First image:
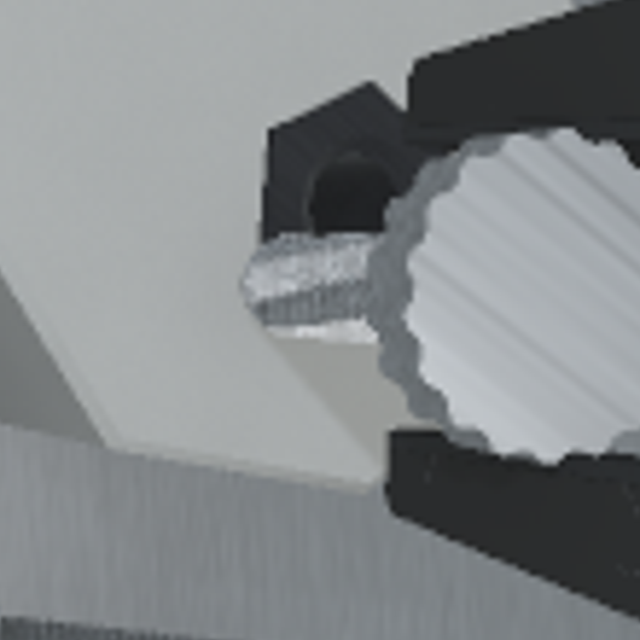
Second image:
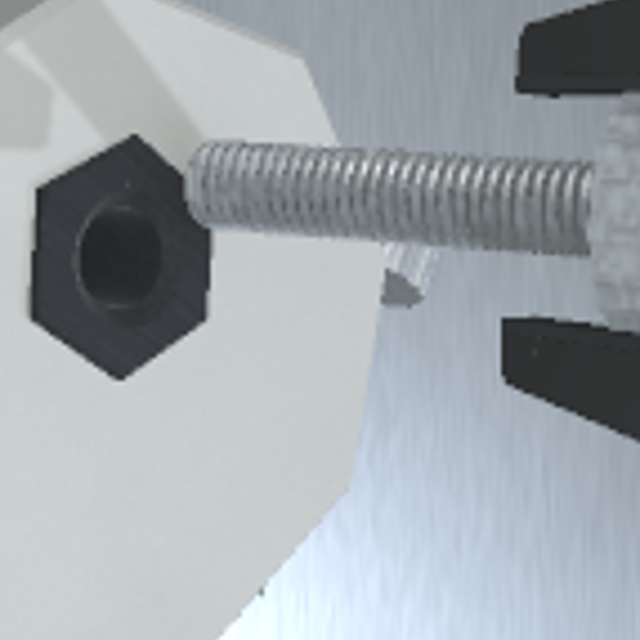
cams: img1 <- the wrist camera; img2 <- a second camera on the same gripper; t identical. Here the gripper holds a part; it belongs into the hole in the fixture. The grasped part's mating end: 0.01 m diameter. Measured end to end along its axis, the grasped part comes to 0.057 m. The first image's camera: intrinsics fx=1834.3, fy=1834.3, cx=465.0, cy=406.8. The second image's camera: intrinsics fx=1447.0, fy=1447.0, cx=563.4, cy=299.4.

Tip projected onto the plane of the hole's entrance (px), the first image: [281, 284]
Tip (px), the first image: [287, 285]
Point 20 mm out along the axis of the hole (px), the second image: [268, 272]
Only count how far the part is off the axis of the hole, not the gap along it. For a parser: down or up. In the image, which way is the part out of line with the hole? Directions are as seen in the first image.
down
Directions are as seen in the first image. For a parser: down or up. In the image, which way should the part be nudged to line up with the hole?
up
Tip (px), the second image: [210, 184]
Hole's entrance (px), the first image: [364, 208]
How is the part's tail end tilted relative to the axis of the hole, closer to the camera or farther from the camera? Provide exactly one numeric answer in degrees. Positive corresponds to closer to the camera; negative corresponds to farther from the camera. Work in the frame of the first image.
12
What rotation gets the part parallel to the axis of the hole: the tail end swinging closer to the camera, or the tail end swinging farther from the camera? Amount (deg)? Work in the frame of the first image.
Farther, 12 degrees
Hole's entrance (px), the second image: [132, 258]
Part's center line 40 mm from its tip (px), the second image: [542, 206]
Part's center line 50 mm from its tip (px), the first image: [514, 294]
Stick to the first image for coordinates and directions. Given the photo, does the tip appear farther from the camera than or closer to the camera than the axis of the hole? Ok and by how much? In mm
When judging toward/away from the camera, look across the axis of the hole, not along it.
Closer, 9.7 mm
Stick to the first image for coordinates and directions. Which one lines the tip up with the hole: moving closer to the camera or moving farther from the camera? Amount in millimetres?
Farther, 9.7 mm
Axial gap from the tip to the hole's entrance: 1.1 mm
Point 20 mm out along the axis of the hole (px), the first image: [482, 208]
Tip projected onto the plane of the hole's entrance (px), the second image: [204, 184]
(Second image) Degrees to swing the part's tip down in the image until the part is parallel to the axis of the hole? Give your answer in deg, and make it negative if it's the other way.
0
